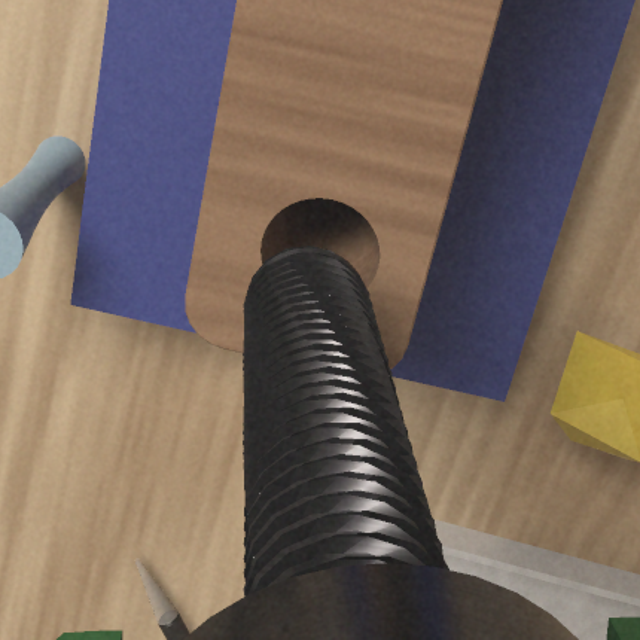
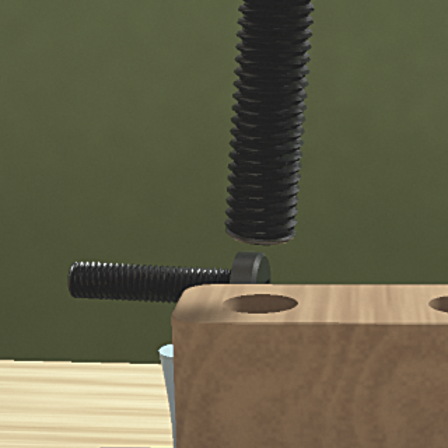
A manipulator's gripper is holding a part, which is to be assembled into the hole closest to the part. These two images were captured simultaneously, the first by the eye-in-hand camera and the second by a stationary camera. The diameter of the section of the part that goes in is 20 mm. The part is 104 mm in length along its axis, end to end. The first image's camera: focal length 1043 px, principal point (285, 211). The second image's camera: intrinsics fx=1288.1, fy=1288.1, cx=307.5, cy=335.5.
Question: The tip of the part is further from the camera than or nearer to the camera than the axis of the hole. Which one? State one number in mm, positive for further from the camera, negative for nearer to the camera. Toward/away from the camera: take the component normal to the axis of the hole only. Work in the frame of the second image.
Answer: 1

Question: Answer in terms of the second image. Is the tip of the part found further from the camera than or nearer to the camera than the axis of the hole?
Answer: Further

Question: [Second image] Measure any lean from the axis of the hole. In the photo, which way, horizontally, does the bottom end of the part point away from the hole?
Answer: Left

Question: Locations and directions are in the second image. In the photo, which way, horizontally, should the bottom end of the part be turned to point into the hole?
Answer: Right

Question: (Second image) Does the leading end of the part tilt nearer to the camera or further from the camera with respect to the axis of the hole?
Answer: Further

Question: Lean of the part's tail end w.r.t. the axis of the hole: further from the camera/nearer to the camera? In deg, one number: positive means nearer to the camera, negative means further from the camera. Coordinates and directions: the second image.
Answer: 8
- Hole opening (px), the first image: (320, 253)
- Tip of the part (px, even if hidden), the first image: (306, 302)
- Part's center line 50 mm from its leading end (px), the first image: (330, 476)
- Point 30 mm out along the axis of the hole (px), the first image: (305, 336)
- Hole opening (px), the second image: (260, 303)
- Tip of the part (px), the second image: (259, 233)
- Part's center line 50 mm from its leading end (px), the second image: (273, 50)
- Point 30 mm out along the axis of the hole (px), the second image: (258, 196)
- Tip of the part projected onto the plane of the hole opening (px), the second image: (261, 302)
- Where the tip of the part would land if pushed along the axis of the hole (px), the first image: (315, 251)

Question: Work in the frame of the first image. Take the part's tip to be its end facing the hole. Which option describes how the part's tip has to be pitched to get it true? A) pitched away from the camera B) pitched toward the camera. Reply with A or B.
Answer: B

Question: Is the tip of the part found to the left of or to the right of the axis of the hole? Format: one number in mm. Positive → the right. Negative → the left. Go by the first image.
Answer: -1

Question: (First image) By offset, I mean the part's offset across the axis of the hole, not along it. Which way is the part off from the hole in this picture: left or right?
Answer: left
